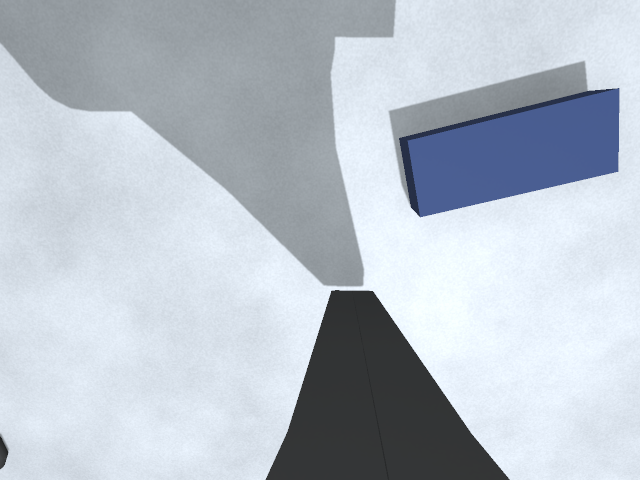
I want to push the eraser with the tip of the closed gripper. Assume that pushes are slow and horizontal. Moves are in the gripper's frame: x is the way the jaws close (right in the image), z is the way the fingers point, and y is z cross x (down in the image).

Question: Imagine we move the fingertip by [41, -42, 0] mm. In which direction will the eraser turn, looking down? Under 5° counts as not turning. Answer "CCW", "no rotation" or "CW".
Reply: CW
